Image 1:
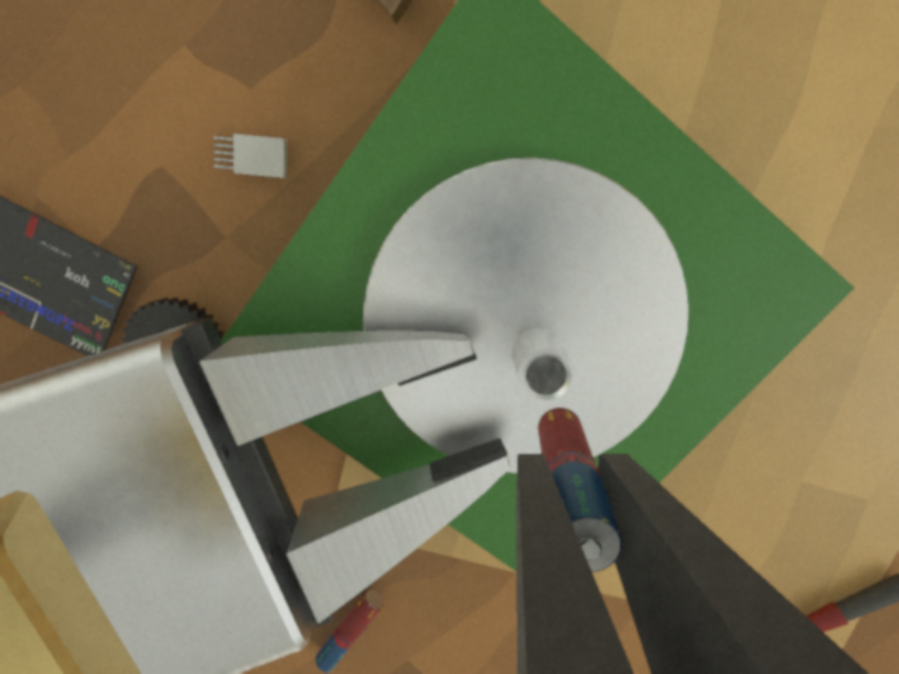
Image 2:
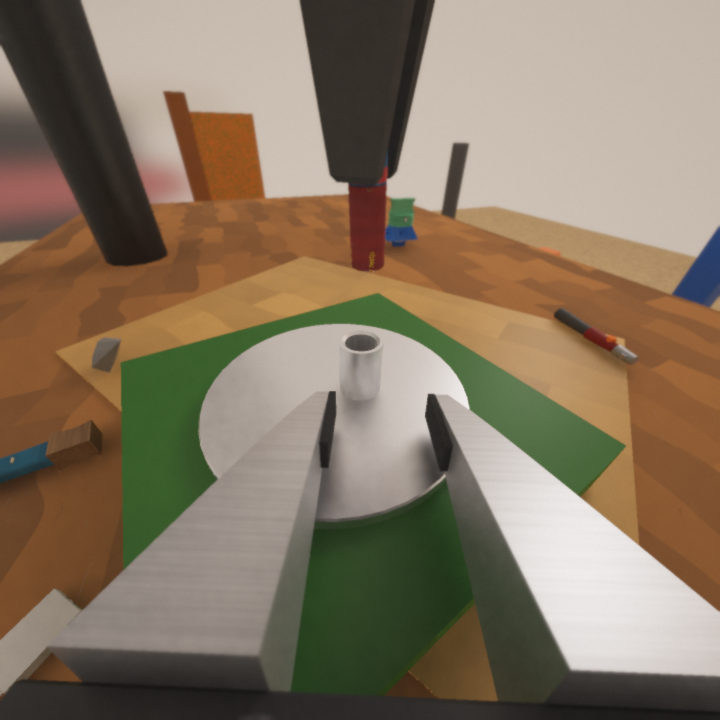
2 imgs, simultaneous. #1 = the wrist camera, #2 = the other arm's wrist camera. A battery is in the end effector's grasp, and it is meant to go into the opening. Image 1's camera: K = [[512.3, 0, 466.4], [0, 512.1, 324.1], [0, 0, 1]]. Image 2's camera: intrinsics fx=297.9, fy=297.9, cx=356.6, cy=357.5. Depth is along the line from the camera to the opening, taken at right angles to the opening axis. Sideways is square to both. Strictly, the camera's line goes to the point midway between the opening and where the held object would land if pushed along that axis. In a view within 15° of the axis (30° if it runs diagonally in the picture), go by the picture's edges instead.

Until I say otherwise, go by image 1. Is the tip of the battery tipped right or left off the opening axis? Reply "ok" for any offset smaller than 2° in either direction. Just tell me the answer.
right

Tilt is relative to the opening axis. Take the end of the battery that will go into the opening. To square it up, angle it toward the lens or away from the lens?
Toward the lens

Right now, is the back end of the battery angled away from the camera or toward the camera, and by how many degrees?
Toward the camera, 2 degrees

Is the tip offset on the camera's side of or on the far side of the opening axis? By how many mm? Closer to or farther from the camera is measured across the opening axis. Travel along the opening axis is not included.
far side, 1 mm
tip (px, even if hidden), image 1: (559, 427)
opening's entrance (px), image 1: (546, 377)
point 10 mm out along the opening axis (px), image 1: (551, 389)
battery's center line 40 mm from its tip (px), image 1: (584, 529)
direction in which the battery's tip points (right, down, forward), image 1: [0.07, -0.23, 0.97]
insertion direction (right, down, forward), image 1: [0.01, -0.25, 0.97]
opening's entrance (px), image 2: (361, 340)
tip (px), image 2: (367, 265)
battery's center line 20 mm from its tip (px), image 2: (367, 195)
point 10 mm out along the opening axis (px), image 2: (361, 317)
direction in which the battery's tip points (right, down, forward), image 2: [0.03, 0.77, 0.64]
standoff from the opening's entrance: 29 mm
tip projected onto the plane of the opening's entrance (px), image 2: (365, 342)
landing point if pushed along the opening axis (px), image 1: (543, 383)
